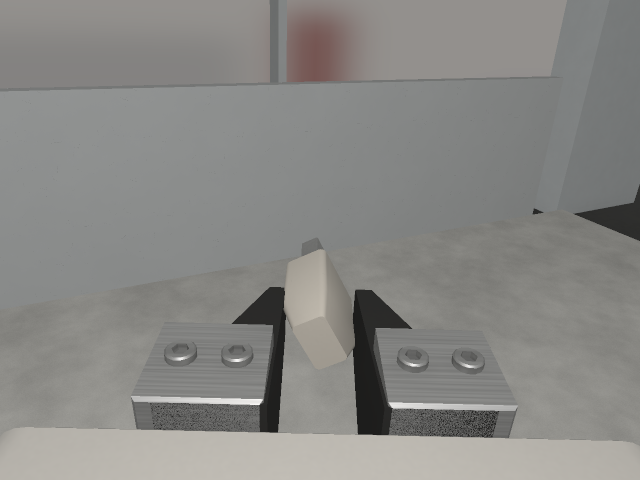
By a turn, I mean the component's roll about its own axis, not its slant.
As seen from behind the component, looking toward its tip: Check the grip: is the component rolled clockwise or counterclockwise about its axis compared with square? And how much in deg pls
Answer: counterclockwise, 27 degrees
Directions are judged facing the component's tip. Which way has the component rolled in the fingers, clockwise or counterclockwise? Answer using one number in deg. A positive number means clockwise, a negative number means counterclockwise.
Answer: 27
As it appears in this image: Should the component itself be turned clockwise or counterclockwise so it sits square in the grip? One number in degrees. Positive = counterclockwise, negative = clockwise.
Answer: -27
